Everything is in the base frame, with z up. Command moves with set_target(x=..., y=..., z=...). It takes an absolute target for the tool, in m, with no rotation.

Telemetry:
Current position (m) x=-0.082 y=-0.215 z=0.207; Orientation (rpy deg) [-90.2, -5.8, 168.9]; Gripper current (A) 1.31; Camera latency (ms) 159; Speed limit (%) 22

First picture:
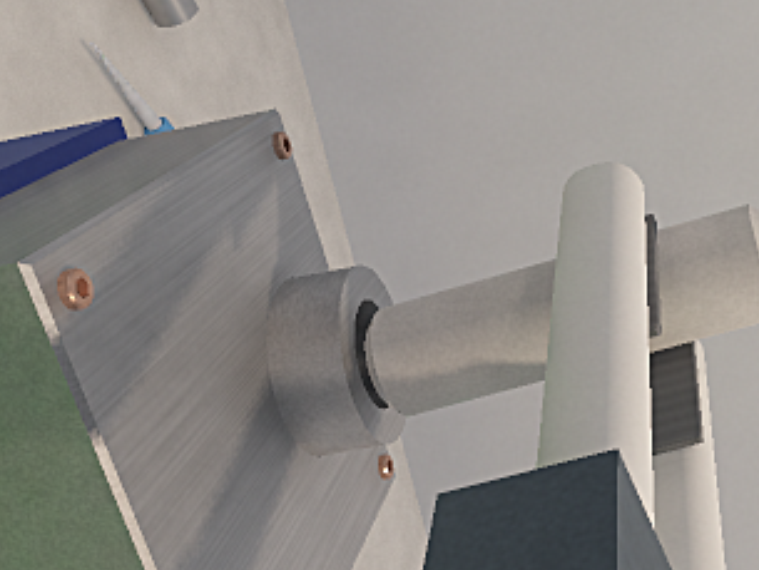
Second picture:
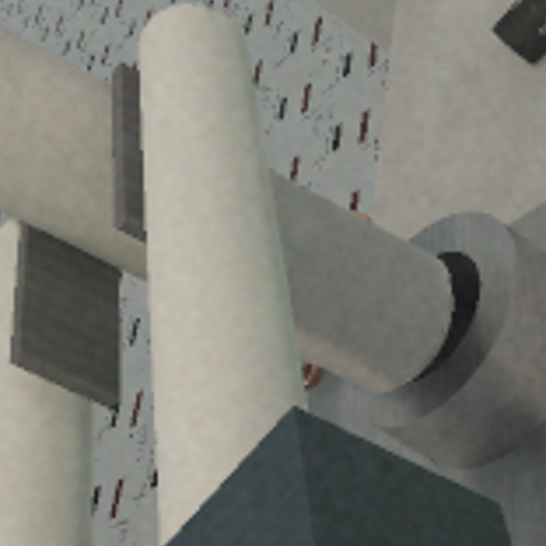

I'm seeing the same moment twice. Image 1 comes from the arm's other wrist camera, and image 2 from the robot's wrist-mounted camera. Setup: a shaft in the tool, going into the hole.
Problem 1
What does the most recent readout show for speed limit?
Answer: 22%
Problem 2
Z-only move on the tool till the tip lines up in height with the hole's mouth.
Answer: set_target(x=-0.082, y=-0.215, z=0.205)
